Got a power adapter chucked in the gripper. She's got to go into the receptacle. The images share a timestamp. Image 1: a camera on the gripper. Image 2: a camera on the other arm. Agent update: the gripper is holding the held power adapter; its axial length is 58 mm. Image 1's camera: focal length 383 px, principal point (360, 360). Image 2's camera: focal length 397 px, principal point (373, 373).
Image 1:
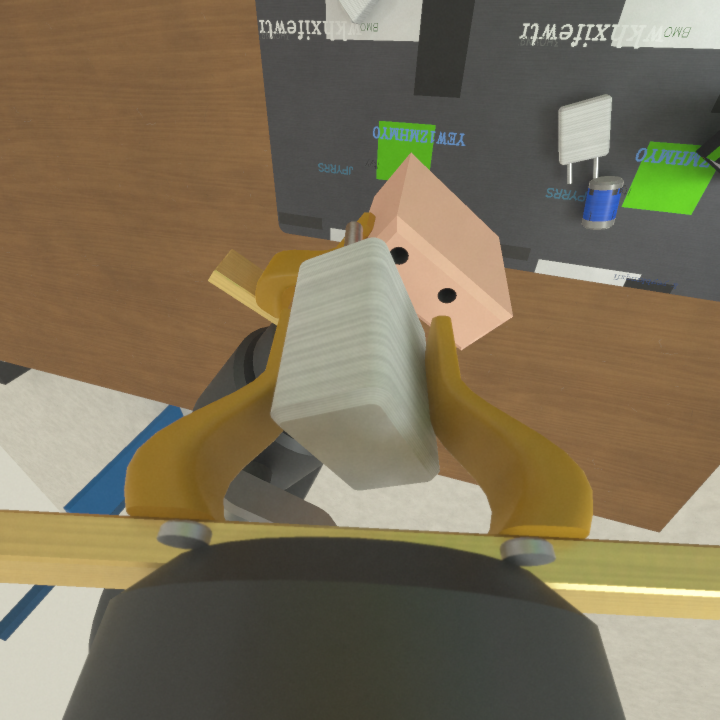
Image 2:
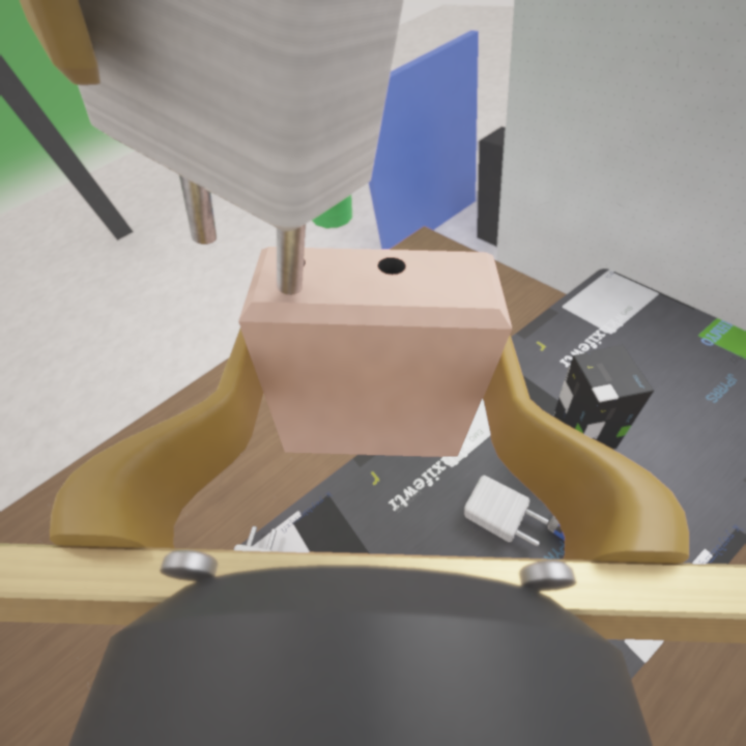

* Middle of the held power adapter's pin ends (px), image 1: (368, 256)
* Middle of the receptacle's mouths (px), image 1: (423, 276)
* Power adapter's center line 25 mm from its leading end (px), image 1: (367, 322)
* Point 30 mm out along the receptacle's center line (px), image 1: (417, 348)
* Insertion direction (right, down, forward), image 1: [0.16, -0.70, 0.69]
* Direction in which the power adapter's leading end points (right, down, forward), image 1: [0.03, -0.78, 0.63]
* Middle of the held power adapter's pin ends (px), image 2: (245, 263)
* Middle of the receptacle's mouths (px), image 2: (341, 264)
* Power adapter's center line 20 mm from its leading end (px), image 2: (236, 143)
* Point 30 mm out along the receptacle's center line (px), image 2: (330, 71)
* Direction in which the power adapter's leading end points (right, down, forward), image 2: [-0.19, 0.60, 0.78]
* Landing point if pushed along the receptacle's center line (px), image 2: (249, 277)
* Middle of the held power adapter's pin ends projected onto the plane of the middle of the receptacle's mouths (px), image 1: (370, 251)

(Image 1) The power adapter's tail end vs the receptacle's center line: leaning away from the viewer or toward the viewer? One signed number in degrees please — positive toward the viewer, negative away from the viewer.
-5

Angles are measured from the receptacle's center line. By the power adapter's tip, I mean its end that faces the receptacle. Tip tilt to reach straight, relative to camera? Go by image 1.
5° away from the camera.

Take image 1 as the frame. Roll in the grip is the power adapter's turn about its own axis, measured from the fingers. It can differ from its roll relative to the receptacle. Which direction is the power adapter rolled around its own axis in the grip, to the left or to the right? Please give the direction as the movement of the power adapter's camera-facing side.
Left

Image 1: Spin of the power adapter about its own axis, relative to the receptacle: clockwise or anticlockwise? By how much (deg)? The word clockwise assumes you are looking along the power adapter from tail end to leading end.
Clockwise, 30°

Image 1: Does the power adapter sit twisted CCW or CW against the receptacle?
It sits twisted 30° CW.

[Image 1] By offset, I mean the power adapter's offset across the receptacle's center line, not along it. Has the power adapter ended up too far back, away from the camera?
No

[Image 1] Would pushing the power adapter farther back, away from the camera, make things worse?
No

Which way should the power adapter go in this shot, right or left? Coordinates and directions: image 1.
It should go right.

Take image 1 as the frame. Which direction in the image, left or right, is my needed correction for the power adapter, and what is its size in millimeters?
Right, 16.1 mm

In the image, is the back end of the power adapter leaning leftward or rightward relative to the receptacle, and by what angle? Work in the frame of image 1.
Rightward, 8°

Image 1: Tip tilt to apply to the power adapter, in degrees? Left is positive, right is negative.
-8°

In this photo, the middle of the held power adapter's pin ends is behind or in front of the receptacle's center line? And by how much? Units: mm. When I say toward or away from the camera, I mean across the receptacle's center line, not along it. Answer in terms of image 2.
In front, 0.3 mm
